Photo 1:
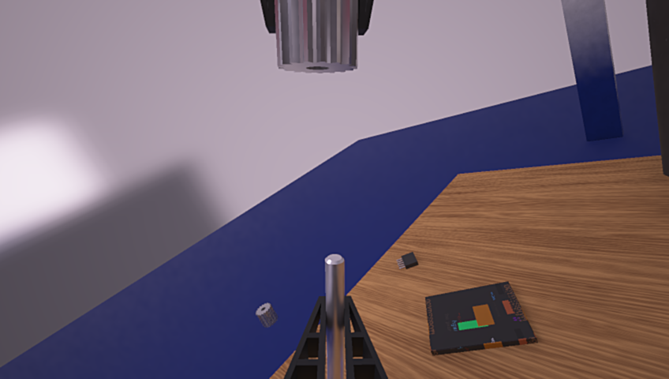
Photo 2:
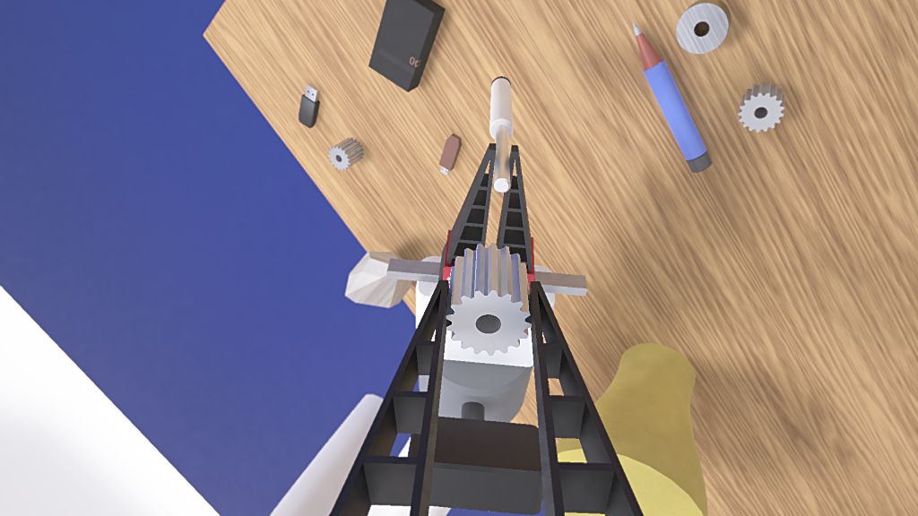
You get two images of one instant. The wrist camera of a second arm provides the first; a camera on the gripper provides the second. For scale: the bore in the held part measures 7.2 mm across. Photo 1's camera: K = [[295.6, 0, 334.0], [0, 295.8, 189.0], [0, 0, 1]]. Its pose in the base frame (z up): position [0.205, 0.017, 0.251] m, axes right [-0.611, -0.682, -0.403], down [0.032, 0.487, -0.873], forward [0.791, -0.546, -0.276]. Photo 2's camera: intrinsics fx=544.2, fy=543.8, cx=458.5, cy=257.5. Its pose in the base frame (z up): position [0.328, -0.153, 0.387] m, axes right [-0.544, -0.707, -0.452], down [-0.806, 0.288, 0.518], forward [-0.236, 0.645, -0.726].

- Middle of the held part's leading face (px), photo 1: x=317, y=68
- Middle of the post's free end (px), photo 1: x=334, y=257
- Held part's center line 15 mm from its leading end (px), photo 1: x=317, y=12
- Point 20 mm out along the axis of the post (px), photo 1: x=334, y=203
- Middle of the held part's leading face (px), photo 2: x=488, y=274
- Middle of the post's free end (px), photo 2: x=502, y=186
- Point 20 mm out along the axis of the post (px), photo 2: x=502, y=210
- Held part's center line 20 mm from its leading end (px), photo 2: x=488, y=316
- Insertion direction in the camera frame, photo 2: [0.06, -0.56, 0.82]
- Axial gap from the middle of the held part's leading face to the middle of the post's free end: 62.9 mm
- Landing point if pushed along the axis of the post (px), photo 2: x=491, y=184
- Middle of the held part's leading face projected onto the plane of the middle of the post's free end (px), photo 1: x=321, y=257

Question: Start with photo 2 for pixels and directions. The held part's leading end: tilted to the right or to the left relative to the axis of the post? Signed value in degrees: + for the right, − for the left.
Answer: 0

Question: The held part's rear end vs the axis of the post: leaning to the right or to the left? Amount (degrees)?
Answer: 0°

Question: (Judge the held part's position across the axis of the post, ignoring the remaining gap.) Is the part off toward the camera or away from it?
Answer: toward

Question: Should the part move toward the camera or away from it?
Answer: away

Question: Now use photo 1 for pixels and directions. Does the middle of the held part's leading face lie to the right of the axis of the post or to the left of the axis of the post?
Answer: Left

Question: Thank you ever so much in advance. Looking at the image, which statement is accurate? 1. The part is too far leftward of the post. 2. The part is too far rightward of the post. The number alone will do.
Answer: 1
